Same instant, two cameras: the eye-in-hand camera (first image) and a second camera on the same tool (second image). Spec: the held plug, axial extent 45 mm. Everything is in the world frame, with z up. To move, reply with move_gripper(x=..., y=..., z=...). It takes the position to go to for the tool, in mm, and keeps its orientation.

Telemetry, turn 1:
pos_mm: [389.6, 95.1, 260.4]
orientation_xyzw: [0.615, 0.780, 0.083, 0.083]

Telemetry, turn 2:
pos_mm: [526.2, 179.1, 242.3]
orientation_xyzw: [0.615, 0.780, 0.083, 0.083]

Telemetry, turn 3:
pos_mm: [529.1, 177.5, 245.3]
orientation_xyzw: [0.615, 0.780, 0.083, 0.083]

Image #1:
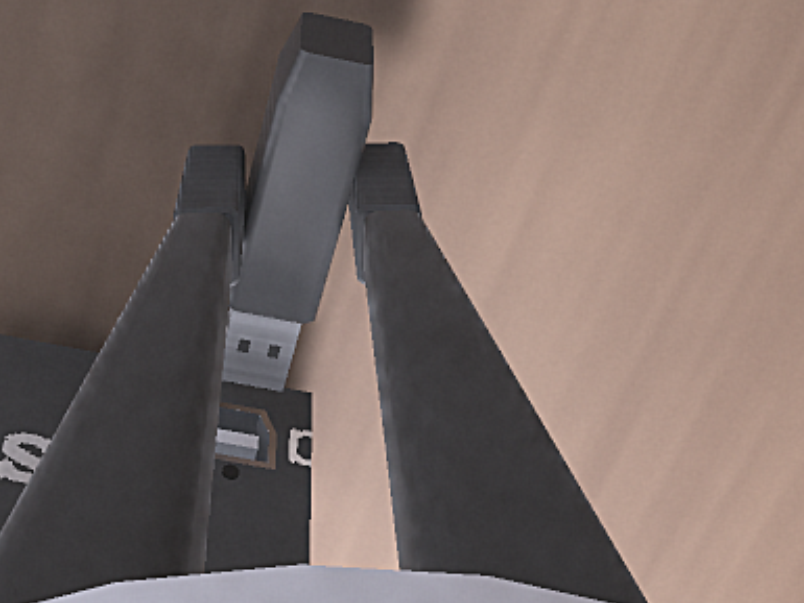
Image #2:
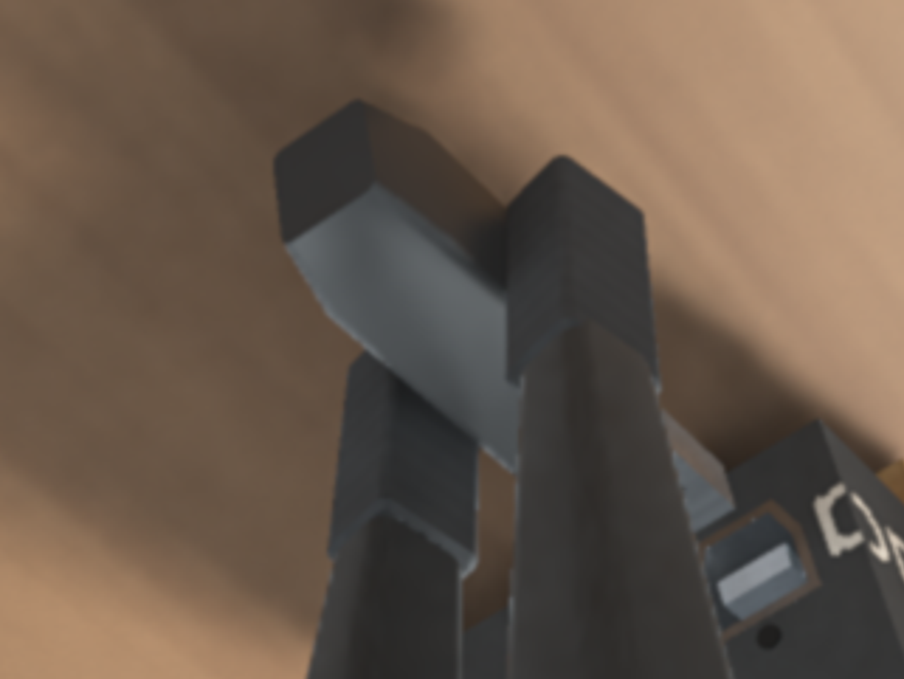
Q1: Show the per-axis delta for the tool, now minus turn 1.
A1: [139.5, 82.4, -15.1]
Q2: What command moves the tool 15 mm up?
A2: move_gripper(x=529.1, y=177.5, z=260.3)
